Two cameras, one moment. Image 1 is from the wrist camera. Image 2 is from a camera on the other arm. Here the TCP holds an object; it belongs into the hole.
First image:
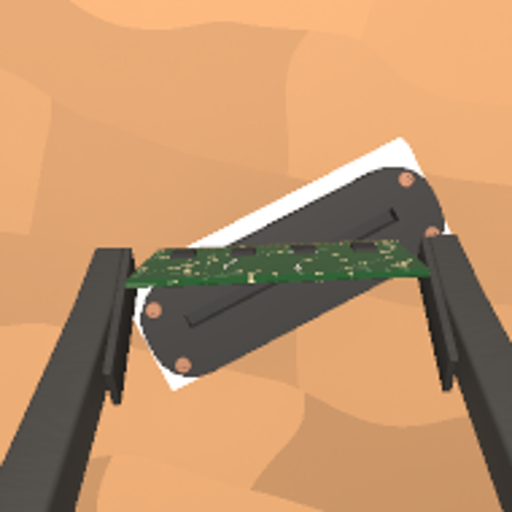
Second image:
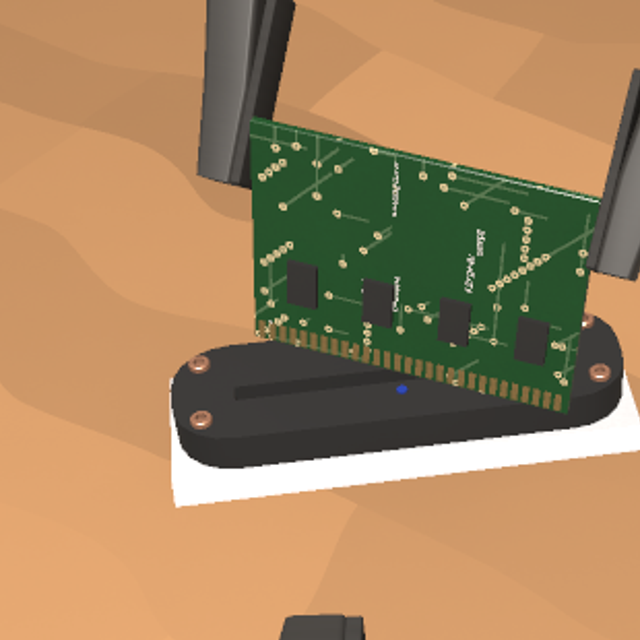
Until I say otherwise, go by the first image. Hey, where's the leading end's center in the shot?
(276, 247)
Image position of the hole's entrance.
(292, 267)
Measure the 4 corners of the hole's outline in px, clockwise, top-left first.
(184, 316), (392, 207), (399, 220), (191, 329)
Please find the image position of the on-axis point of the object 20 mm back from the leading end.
(276, 259)
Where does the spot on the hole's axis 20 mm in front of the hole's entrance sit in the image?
(303, 277)
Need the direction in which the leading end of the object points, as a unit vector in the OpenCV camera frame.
[0.00, -0.13, 0.99]
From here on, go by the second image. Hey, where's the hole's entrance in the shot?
(399, 374)
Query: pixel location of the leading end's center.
(410, 372)
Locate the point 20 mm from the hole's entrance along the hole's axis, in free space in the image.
(391, 286)
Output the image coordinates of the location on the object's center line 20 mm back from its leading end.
(416, 280)
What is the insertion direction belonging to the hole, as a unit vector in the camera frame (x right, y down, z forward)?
[0.02, 0.68, 0.73]
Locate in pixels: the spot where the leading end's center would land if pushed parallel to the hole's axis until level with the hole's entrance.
(412, 399)
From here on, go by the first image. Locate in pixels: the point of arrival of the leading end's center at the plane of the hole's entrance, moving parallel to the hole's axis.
(274, 245)
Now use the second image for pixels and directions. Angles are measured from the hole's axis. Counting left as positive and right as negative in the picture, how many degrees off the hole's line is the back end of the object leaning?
-7°
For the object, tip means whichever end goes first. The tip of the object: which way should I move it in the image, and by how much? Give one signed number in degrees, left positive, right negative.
-7°
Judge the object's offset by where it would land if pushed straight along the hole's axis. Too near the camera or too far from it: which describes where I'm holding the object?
Too near the camera.
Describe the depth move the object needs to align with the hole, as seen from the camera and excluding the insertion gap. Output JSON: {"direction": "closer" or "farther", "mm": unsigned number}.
{"direction": "farther", "mm": 7.5}
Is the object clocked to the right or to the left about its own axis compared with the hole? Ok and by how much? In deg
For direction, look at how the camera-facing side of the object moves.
25 deg left
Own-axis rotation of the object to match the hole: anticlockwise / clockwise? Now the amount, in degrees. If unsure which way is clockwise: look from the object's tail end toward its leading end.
25 deg anticlockwise
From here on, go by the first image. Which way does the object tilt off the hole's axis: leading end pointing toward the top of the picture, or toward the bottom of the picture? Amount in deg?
3 deg up
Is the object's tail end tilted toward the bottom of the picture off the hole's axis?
yes
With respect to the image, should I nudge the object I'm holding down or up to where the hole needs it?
down
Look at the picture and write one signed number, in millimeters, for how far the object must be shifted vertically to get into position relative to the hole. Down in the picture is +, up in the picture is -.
+6.0 mm
